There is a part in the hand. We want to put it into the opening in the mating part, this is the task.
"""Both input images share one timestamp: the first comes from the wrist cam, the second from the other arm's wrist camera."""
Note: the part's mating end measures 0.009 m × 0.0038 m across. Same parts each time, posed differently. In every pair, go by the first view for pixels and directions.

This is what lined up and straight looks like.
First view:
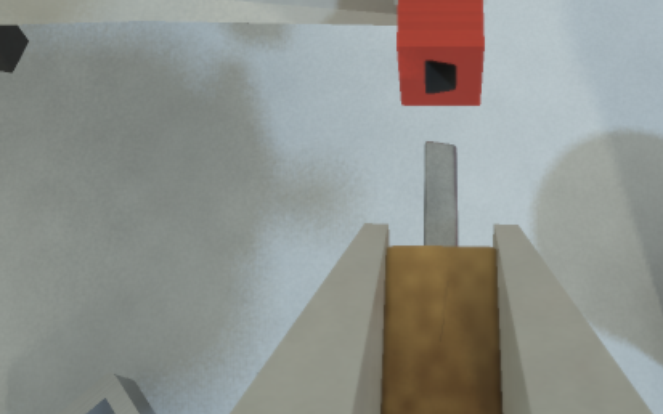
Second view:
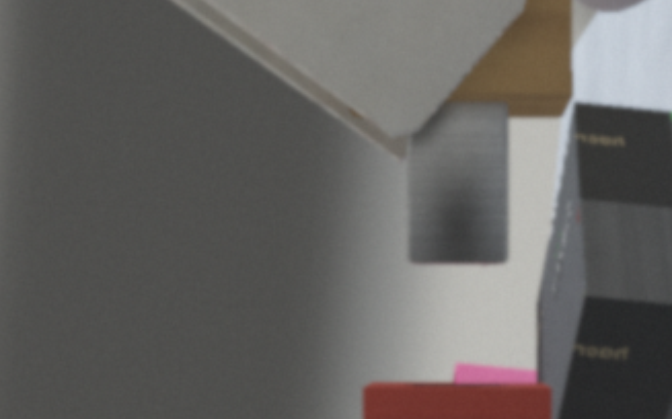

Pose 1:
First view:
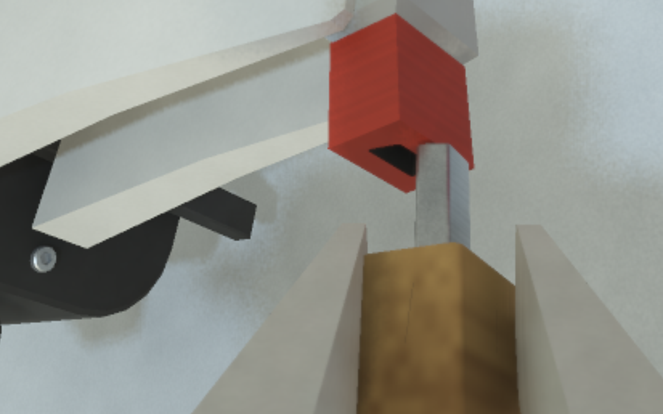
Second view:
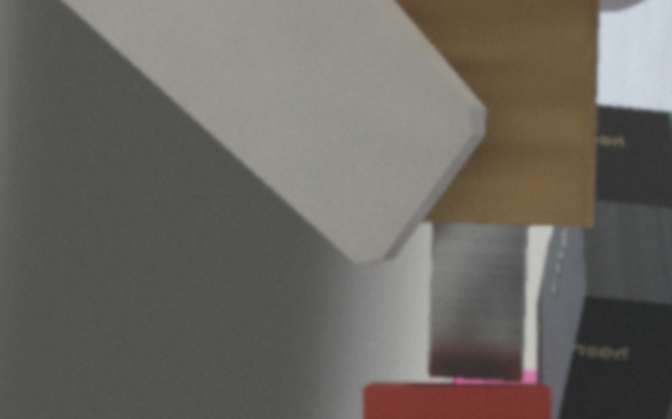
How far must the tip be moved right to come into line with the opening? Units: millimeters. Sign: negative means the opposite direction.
-5.2

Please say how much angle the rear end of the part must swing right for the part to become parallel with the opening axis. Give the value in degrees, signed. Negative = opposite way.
3

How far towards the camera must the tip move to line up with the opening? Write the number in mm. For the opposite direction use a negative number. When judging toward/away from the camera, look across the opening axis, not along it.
-1.2

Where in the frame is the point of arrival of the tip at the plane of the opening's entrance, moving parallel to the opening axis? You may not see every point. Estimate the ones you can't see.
(444, 152)

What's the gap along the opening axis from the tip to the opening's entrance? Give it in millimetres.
0.5 mm

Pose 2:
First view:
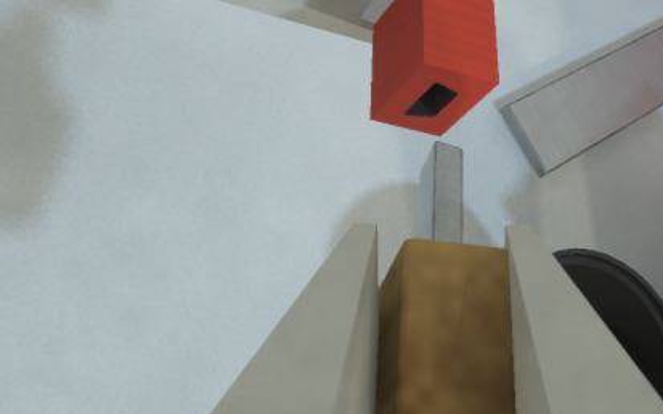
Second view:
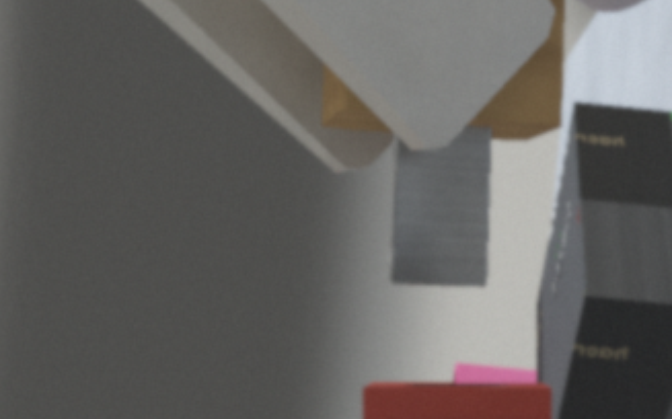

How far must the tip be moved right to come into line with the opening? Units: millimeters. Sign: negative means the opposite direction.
-1.1

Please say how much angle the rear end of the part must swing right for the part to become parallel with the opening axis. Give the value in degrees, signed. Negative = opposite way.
2

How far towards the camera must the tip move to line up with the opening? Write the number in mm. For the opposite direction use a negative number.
-1.8

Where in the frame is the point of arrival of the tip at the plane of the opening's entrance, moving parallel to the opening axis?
(441, 95)

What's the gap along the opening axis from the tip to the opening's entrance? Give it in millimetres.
8.8 mm

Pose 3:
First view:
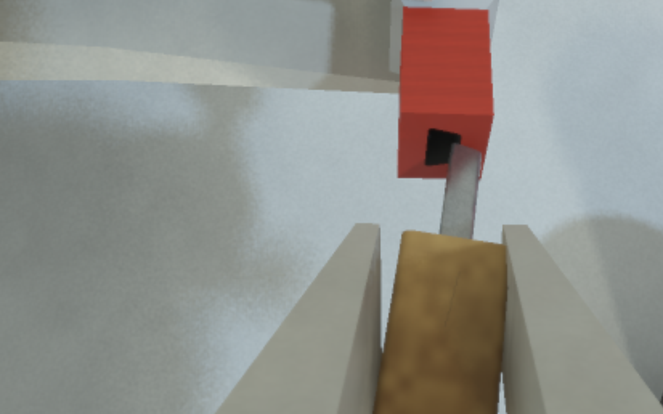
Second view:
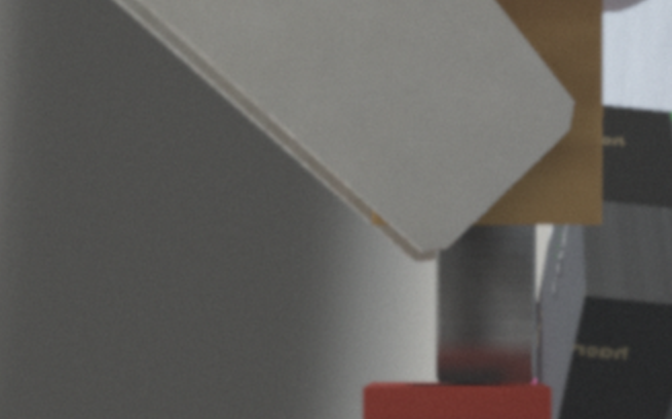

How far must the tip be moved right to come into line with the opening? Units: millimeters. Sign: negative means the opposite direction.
-2.6

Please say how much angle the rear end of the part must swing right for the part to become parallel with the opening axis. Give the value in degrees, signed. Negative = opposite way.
8

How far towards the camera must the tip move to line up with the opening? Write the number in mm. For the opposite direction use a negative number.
2.8

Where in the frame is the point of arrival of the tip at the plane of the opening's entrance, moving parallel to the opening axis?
(464, 159)

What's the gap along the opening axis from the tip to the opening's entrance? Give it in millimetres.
0.4 mm

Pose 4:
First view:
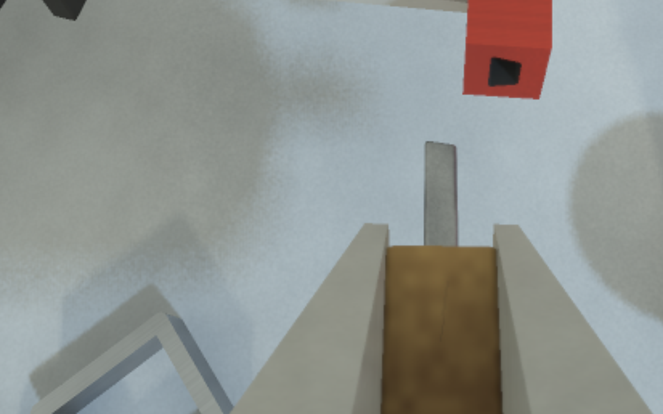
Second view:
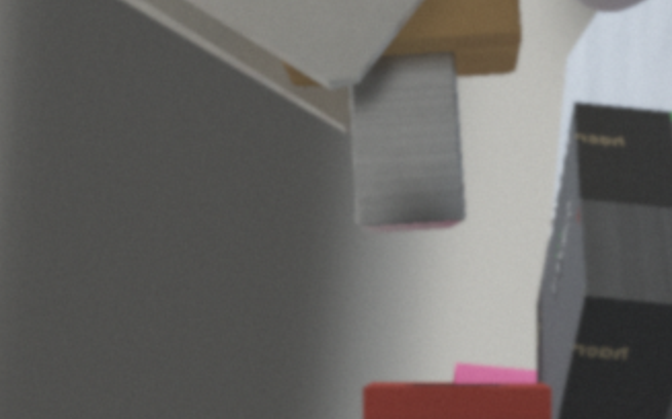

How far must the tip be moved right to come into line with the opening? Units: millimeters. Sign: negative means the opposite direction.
7.5

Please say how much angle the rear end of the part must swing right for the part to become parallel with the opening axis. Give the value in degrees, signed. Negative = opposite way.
-4

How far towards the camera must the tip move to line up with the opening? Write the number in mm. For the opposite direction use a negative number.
-3.9

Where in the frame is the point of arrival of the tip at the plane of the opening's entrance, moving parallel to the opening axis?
(447, 56)

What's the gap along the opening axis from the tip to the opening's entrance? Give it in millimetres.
13.3 mm
